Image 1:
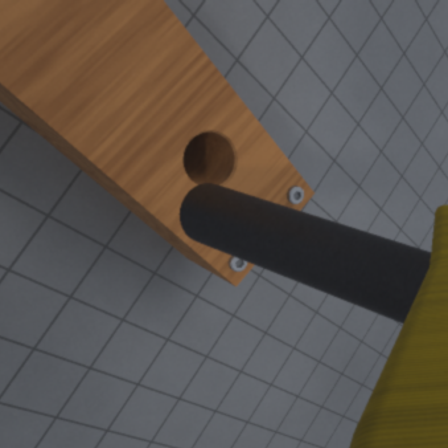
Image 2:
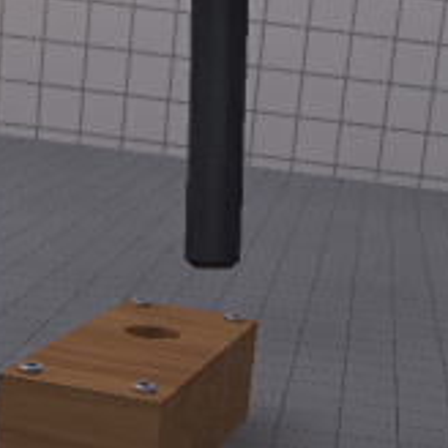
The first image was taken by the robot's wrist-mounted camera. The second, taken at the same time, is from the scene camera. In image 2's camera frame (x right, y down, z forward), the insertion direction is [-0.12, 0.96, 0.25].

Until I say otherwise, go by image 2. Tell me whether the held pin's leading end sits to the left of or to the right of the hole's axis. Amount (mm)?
right, 13.1 mm

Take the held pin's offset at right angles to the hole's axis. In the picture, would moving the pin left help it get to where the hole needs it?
Yes

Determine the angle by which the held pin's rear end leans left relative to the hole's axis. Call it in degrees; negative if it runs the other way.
4

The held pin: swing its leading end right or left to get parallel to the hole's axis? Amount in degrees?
left, 4°

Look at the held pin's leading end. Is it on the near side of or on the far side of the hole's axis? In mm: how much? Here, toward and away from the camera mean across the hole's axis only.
near side, 8.1 mm

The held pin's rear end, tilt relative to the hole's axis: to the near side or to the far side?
far side

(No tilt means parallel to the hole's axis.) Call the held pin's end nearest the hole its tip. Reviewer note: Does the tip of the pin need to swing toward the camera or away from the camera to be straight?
The tip needs to swing 4° away from the camera.
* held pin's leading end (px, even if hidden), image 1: (201,211)
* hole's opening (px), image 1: (210,160)
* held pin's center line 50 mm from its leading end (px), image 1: (365,269)
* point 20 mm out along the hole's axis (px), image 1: (255,178)
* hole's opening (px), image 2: (153,331)
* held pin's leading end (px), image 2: (212,267)
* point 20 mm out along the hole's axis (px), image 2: (160,254)
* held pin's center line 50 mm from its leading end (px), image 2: (218,59)
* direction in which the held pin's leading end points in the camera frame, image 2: [-0.04, 0.98, 0.19]
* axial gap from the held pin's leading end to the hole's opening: 19.7 mm
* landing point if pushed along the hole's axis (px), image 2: (204,344)
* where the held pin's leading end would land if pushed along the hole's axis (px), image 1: (159,190)

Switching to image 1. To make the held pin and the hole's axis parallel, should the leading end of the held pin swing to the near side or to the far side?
far side
